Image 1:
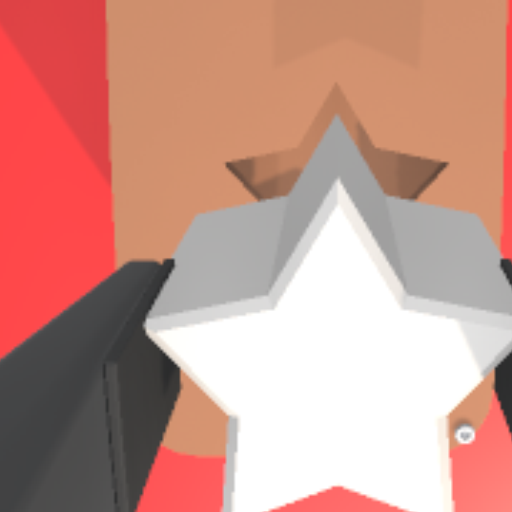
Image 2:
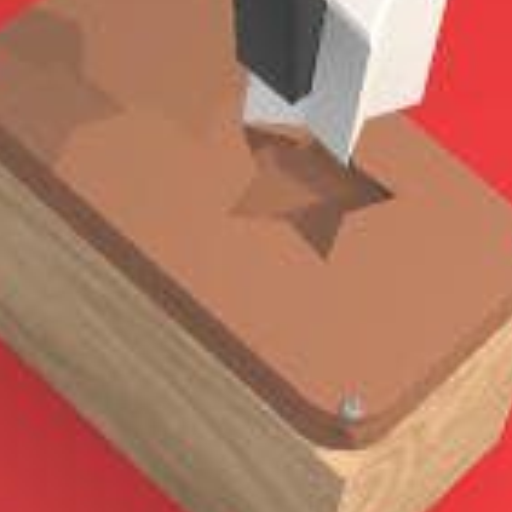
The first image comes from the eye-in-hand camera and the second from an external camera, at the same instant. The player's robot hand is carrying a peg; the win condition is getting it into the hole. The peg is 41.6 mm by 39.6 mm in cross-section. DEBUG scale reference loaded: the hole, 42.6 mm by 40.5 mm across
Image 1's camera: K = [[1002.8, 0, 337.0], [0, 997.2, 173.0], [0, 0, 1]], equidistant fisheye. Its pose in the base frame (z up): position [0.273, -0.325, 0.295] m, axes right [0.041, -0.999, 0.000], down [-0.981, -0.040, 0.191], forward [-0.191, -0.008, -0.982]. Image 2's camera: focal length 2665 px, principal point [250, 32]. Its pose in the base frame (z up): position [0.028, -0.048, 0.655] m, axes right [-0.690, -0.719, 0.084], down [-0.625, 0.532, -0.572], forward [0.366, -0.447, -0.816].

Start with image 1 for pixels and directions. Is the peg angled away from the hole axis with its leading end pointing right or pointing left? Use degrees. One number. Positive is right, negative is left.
0
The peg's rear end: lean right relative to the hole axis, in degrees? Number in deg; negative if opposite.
0
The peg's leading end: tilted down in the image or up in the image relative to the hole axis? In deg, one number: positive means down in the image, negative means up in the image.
0
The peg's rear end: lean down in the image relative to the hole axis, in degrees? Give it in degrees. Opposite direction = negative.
0
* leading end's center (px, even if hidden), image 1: [336, 256]
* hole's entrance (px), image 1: [336, 199]
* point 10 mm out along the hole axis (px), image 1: [336, 211]
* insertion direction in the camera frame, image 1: [0.00, -0.19, 0.98]
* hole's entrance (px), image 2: [307, 181]
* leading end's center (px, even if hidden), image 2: [325, 89]
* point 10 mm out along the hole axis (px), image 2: [312, 159]
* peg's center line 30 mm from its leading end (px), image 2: [340, 14]
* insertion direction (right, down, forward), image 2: [-0.08, 0.57, 0.82]
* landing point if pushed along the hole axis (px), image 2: [308, 181]
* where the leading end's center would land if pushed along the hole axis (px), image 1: [337, 199]
